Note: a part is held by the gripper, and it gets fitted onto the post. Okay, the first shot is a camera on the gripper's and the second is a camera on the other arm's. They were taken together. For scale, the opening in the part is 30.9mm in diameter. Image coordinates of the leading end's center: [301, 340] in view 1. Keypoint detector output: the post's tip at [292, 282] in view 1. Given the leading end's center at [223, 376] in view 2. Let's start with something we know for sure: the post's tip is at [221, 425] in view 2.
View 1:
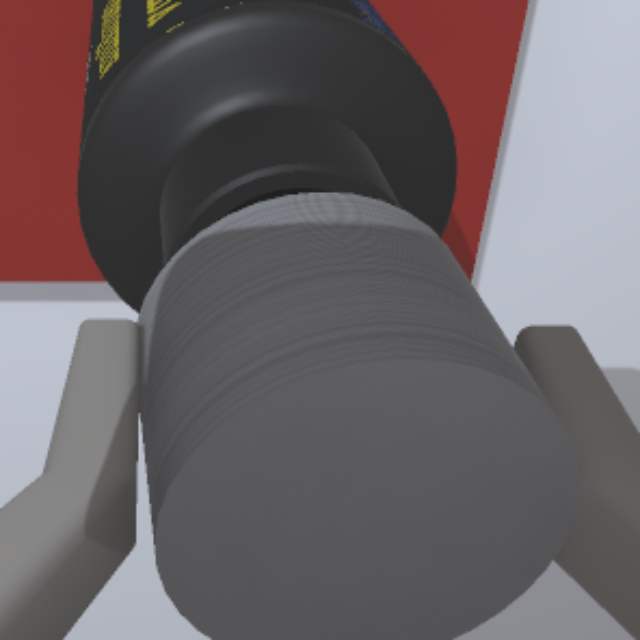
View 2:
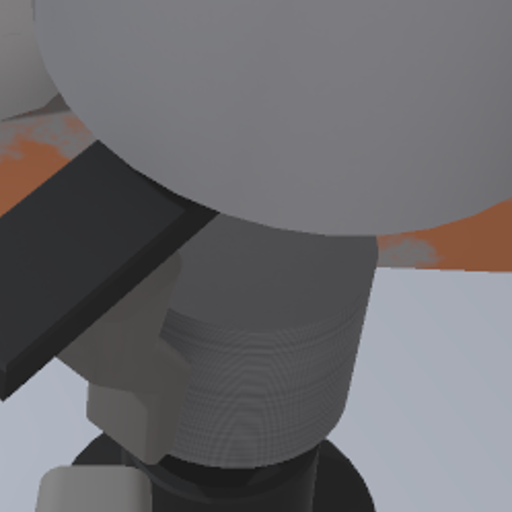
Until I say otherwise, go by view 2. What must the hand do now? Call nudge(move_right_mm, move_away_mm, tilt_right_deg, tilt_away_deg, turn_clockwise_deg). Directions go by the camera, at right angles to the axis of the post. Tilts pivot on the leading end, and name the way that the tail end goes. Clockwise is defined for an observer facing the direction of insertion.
nudge(0.1, 0.7, -3, -2, 0)
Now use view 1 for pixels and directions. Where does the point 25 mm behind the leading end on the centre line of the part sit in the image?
[363, 516]
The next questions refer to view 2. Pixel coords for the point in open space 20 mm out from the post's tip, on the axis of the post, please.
[227, 330]
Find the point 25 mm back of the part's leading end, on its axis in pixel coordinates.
[243, 246]
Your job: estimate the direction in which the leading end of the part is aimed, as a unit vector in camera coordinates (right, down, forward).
[-0.04, 0.70, 0.71]
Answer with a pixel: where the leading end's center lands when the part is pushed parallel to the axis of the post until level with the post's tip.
[220, 429]
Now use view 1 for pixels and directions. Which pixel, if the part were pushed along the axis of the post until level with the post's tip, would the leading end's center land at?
[286, 284]
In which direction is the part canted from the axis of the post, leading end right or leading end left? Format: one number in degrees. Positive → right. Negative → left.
-2.4
